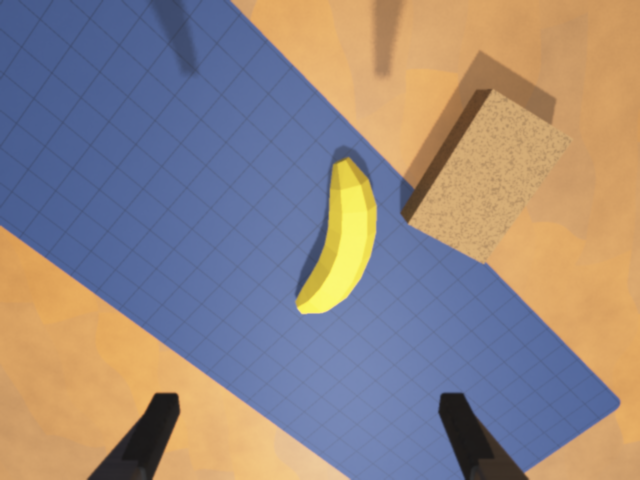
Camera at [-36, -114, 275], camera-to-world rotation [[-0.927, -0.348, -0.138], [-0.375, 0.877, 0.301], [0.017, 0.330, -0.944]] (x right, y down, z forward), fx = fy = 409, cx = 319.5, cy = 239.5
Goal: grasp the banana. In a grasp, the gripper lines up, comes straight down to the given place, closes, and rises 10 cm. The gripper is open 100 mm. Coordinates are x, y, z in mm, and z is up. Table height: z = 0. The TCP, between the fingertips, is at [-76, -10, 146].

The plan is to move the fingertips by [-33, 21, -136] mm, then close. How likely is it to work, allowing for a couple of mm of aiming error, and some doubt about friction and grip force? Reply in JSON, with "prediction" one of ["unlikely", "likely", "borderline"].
{"prediction": "borderline"}
